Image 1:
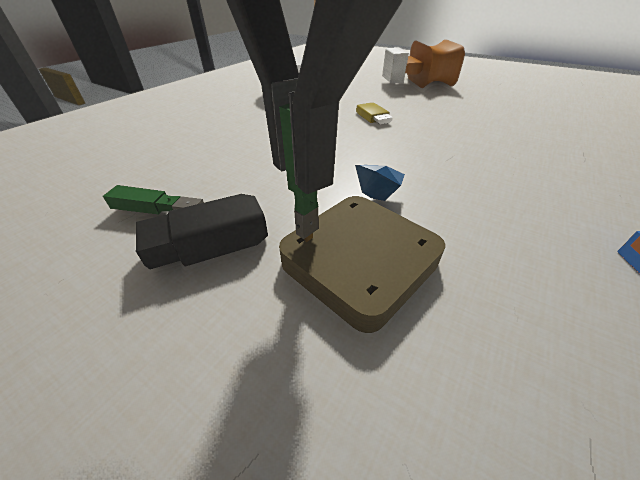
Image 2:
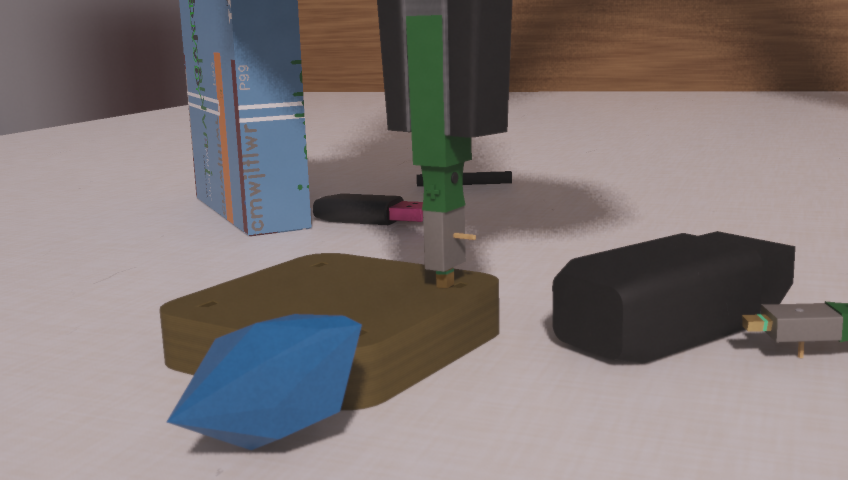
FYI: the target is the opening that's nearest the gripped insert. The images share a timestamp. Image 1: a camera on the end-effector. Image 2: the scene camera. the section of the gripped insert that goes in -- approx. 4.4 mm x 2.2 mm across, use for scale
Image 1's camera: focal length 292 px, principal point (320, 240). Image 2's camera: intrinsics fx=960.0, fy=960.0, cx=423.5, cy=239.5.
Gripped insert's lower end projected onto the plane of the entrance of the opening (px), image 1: (307, 239)
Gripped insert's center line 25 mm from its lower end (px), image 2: (442, 172)
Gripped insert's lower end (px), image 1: (307, 239)
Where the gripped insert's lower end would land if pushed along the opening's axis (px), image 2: (446, 286)
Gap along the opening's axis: 0 mm
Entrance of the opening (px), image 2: (459, 285)
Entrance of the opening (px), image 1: (301, 239)
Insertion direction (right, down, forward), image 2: [0.03, 0.97, 0.23]
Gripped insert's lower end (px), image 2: (446, 285)
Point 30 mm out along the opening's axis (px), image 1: (297, 181)
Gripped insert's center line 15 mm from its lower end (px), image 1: (306, 212)
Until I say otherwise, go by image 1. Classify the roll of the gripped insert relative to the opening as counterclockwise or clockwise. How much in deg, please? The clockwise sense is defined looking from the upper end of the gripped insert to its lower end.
Hard to tell from this view: probably between 14.0° clockwise and 16.0° counterclockwise. A closer look or another angle would help.
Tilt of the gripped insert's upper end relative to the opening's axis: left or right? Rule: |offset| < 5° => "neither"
neither
